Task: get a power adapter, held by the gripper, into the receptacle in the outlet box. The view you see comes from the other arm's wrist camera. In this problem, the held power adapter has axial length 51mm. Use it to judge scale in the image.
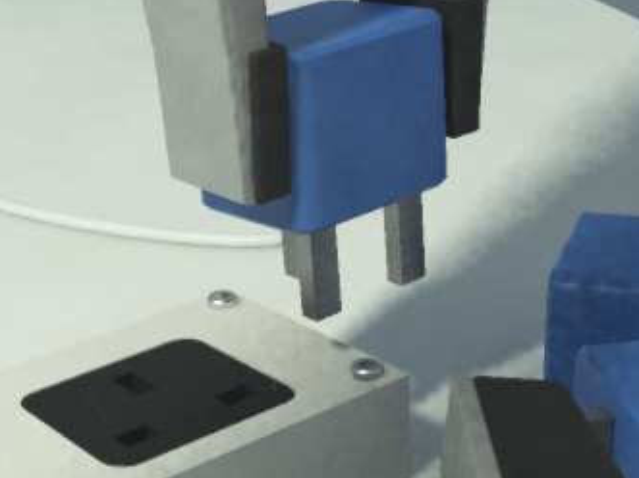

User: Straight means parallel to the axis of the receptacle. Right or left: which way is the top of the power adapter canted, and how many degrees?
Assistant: Left, 2 degrees
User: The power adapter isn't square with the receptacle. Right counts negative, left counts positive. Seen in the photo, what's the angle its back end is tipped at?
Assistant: 2°
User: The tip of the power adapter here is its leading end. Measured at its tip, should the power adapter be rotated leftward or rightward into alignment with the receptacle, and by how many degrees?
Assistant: Leftward, 2°
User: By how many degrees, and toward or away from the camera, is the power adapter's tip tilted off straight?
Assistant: 2 degrees, toward the camera.
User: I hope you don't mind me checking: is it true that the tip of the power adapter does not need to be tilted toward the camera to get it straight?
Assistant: Yes
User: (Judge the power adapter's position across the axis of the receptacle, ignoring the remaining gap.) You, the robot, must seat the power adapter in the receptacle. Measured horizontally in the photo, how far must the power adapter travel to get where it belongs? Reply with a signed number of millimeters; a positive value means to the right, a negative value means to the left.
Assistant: -34.0 mm
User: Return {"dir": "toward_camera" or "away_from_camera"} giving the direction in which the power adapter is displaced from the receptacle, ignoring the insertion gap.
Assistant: {"dir": "away_from_camera"}
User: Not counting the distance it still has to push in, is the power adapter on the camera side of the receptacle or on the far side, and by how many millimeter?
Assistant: On the far side, 25.7 mm.
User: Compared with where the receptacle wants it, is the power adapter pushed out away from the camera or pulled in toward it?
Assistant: Pushed out
